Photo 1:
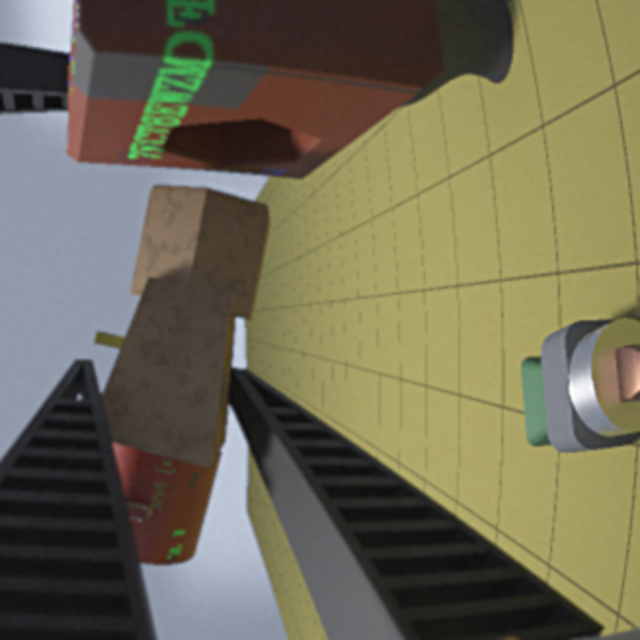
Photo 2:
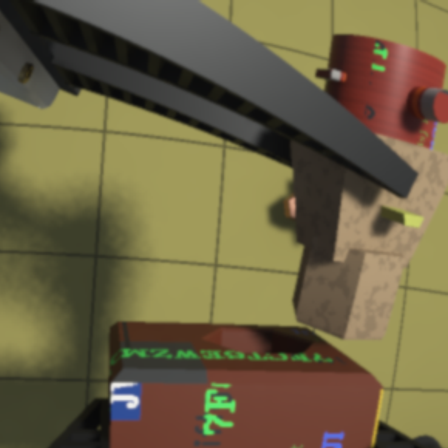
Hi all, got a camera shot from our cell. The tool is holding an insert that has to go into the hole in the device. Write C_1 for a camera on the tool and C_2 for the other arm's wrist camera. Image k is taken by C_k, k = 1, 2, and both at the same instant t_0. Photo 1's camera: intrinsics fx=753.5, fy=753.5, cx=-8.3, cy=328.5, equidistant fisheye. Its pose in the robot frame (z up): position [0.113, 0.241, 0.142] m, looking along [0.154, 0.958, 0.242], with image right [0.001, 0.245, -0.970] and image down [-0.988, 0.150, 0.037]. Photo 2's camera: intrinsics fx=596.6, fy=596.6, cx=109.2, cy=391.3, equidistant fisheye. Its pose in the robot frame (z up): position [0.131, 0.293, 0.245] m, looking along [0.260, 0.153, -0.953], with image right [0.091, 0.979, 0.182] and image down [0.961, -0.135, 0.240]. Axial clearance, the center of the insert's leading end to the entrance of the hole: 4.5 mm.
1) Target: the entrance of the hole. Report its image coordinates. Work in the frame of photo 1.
(238, 145)

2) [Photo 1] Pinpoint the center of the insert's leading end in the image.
(213, 200)

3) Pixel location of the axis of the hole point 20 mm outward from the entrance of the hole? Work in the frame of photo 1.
(236, 281)

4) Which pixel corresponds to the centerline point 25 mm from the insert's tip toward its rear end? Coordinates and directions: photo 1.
(183, 348)

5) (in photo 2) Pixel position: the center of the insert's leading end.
(336, 322)

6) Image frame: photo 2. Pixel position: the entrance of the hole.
(259, 340)

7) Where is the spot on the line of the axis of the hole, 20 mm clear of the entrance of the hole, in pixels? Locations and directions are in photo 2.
(265, 244)

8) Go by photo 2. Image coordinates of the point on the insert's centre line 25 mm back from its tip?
(362, 209)

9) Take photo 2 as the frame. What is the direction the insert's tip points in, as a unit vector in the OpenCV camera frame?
[-0.11, 0.88, 0.46]

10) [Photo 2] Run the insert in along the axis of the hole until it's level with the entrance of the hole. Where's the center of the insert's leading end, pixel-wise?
(333, 342)

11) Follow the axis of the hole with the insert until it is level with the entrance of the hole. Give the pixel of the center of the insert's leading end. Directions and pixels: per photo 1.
(213, 173)

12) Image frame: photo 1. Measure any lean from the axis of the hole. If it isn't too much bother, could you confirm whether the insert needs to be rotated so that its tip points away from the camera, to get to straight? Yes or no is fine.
Yes

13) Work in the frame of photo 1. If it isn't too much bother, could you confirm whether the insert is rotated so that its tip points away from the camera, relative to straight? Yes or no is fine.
No

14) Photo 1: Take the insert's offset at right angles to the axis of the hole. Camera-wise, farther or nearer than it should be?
Farther

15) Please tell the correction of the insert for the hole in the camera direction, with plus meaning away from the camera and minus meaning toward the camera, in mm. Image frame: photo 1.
-16.7 mm

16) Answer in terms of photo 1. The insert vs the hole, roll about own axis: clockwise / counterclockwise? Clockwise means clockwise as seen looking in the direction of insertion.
counterclockwise

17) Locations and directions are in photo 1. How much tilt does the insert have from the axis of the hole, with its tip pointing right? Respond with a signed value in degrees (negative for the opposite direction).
+10

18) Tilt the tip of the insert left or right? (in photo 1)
Left
